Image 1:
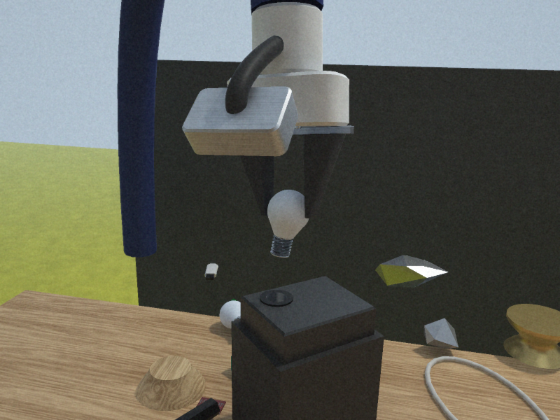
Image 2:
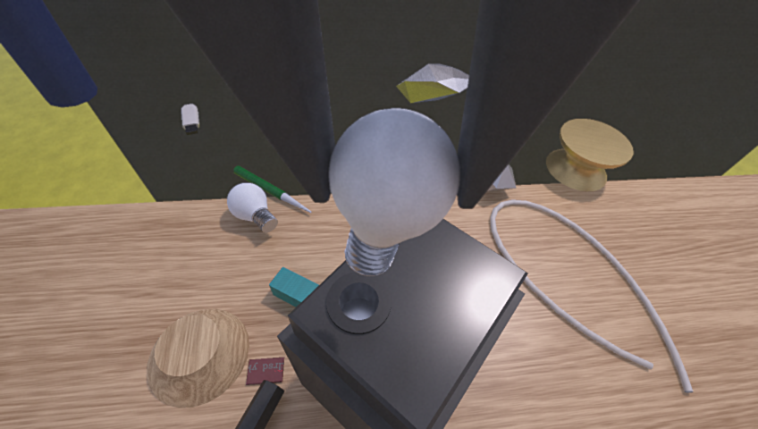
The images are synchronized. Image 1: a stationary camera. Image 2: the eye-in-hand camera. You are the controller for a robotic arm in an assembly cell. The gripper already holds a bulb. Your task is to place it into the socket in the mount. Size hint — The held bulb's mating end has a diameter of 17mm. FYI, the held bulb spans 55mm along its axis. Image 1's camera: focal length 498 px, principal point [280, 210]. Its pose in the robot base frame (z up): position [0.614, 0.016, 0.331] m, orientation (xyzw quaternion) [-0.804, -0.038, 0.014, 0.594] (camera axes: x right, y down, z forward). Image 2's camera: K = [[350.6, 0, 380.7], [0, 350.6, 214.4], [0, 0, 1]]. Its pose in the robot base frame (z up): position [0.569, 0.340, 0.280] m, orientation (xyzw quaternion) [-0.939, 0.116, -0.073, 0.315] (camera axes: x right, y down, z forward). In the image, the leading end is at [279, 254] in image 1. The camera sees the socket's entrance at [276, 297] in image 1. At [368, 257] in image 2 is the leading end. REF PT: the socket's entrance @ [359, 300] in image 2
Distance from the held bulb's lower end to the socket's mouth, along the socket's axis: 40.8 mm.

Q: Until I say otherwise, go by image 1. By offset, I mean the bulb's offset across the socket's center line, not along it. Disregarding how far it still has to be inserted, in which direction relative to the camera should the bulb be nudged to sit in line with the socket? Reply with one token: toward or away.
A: away
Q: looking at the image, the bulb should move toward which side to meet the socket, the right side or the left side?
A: the left side
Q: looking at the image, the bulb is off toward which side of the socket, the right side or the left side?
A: the right side
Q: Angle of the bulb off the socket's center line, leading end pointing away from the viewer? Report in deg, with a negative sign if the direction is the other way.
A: -2.5
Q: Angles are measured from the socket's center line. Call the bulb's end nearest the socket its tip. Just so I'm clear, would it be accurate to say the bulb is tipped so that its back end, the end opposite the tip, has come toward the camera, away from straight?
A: No
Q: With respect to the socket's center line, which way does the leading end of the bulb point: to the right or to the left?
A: Left
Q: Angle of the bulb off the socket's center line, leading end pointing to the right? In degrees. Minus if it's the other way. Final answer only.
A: -9.9
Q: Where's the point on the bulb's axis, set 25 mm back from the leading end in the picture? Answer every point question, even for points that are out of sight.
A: [285, 226]
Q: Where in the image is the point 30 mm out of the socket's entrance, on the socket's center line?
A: [277, 265]
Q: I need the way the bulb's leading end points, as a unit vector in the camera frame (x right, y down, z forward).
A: [-0.20, 0.95, 0.25]
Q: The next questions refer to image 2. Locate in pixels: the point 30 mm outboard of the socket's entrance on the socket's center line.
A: [360, 267]
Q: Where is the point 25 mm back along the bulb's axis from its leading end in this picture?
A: [383, 208]
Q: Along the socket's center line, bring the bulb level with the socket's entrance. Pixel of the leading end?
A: [364, 304]
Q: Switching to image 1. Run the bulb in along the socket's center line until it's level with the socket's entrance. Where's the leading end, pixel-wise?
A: [278, 298]
